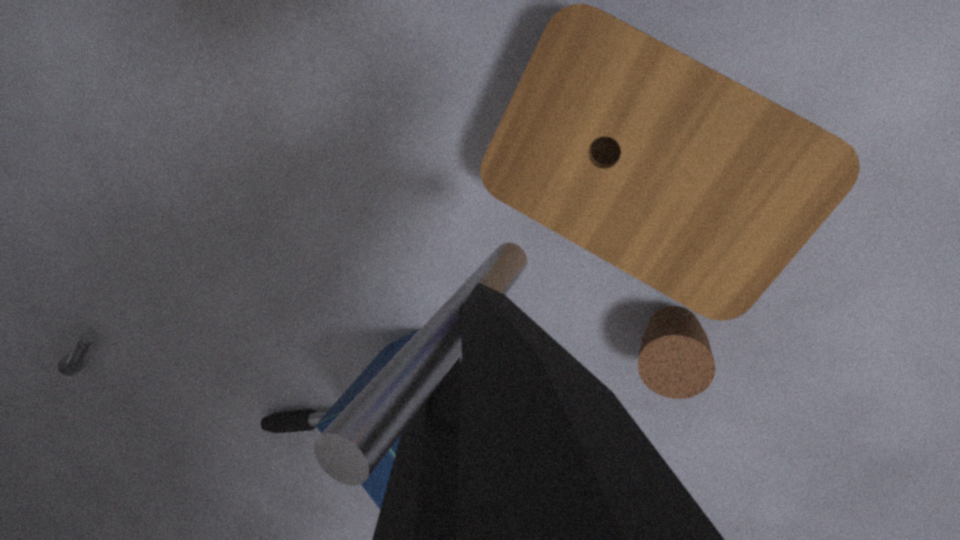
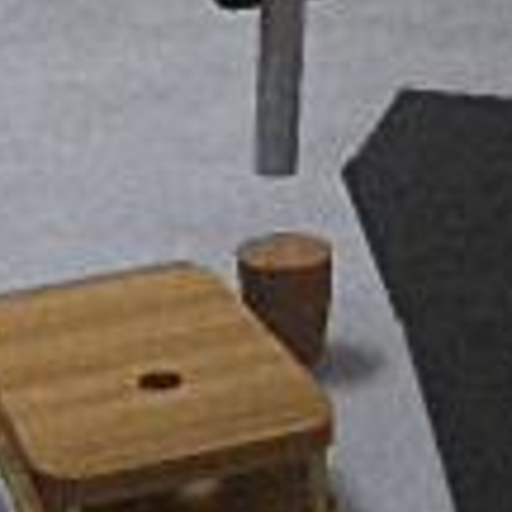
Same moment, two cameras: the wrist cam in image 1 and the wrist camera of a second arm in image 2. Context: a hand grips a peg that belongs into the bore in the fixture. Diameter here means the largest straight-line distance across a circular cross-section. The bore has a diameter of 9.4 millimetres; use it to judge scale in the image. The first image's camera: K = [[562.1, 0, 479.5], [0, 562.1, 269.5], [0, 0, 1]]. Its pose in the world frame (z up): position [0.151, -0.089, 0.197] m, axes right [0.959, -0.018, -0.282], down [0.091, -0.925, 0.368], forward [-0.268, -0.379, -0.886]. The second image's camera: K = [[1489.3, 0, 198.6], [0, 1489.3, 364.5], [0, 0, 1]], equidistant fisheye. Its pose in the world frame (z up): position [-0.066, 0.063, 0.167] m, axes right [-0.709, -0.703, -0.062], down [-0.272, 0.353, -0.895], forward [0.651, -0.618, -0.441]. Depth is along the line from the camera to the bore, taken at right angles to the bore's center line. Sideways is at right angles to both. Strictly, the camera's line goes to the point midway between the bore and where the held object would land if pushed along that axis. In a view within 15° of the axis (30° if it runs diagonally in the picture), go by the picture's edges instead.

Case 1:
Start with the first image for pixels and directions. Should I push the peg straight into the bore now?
No. Tilt the peg's rear end 3 deg right and 4 deg to the near side, pivoting on its tip. Move the peg 7.1 mm right and 24.6 mm to the near side. Then slide it straight in.
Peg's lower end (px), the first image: (510, 259)
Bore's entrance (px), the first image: (604, 152)
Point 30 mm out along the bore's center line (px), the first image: (593, 175)
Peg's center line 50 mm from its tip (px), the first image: (416, 370)
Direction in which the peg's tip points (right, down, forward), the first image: [0.36, -0.39, 0.85]
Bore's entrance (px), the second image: (160, 381)
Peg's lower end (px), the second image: (274, 170)
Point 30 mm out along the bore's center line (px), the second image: (149, 246)
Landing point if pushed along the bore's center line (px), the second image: (283, 372)
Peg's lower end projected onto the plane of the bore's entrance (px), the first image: (543, 210)
